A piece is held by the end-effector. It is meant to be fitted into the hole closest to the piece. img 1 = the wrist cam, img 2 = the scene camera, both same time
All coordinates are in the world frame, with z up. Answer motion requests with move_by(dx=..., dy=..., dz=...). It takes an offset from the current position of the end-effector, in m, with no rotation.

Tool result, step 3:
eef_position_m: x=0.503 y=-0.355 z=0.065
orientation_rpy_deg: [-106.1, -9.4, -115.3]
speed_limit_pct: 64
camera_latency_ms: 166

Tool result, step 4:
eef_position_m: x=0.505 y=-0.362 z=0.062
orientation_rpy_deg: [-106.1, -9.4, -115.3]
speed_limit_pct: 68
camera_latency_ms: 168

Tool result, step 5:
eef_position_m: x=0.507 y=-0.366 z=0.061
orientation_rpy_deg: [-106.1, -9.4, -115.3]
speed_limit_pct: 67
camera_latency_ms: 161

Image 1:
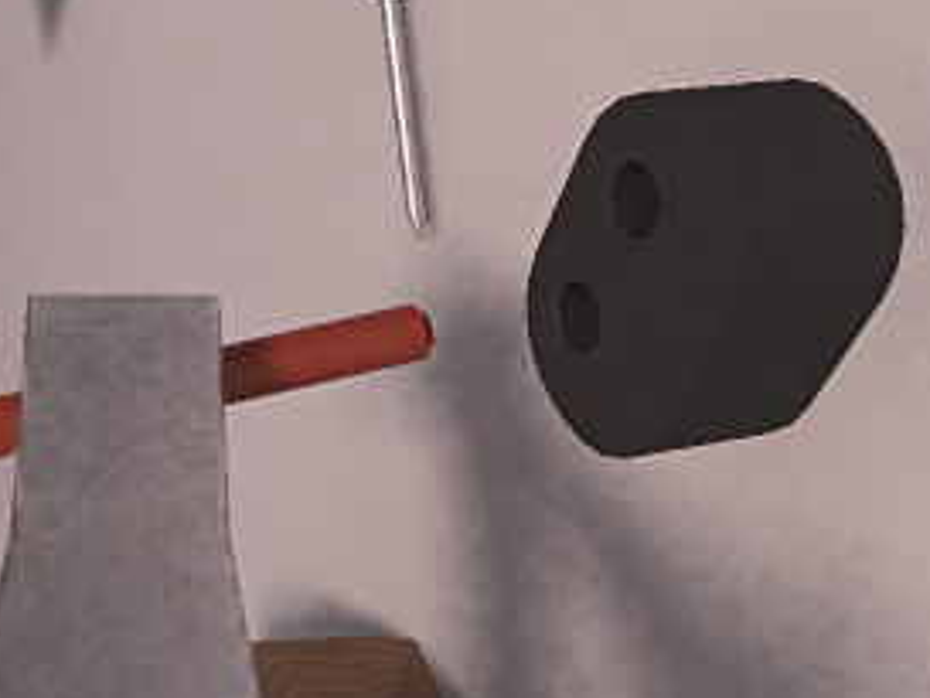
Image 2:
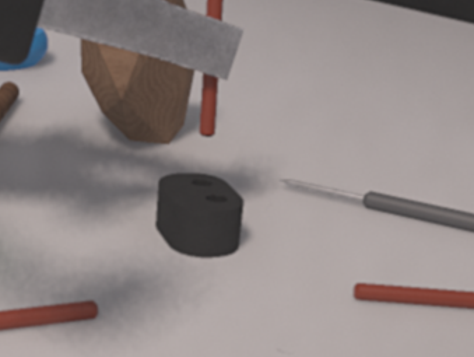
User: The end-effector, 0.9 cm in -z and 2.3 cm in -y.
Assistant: move_by(dx=0.000, dy=-0.023, dz=-0.009)
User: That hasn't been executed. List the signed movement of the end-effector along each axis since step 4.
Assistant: x=0.002 y=-0.004 z=-0.001
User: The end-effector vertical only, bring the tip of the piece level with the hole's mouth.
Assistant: move_by(dx=0.000, dy=0.000, dz=-0.017)
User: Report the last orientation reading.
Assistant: [-106.1, -9.4, -115.3]
